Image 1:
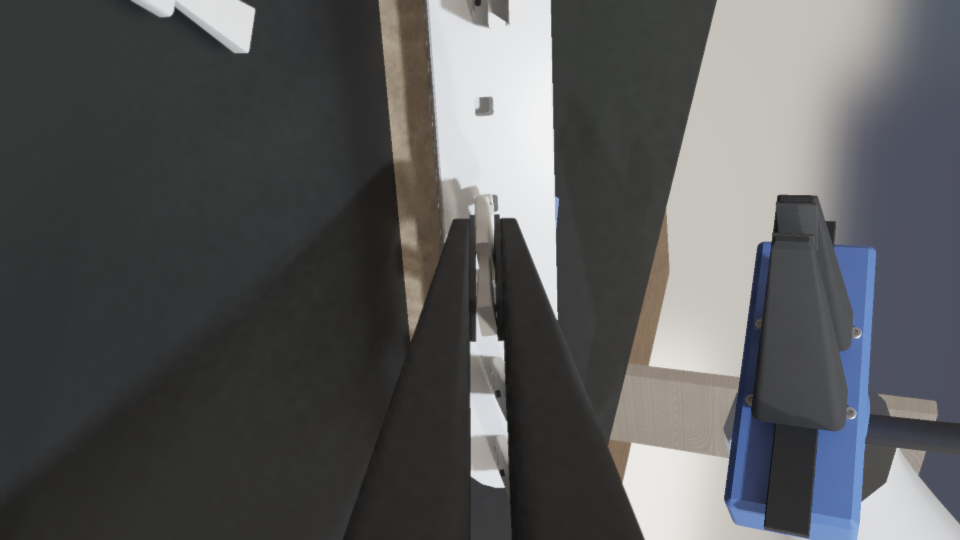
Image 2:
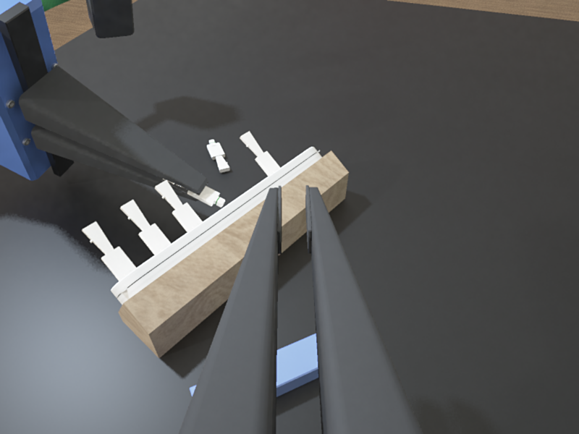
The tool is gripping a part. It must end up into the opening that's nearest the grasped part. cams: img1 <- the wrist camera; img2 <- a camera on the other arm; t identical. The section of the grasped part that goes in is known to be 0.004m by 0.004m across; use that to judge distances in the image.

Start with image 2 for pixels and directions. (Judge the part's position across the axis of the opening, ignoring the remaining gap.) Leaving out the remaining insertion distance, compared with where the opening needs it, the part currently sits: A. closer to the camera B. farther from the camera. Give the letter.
B
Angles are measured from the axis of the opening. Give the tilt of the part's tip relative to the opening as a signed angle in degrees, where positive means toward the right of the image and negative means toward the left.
+23.5°
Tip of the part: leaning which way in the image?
Right
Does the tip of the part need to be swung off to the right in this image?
No.
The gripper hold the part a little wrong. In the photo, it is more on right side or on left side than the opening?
Right side
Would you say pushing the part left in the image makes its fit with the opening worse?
No
